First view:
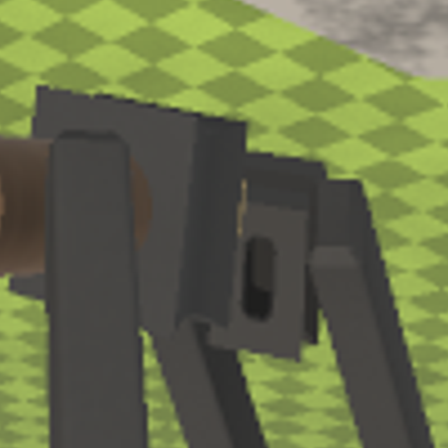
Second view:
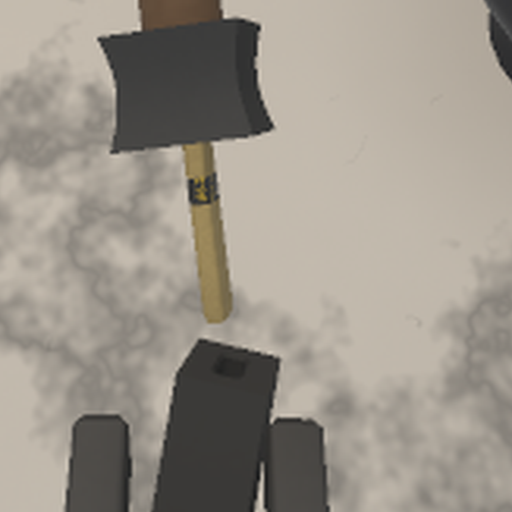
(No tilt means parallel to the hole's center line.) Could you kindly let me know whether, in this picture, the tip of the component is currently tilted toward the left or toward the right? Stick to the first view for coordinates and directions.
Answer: The tip is tilted toward the right.
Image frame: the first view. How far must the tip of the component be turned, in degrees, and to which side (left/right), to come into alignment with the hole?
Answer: 18 degrees, left
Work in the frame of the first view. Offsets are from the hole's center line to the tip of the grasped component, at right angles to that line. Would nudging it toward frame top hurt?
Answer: Yes
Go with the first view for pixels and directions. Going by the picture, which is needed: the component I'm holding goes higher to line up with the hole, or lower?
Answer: lower
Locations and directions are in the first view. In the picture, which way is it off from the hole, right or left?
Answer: left
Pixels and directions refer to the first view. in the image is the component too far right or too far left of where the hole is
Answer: too far left
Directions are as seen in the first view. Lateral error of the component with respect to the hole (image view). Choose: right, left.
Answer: Left
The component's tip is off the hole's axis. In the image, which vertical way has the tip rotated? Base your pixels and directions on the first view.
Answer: Down
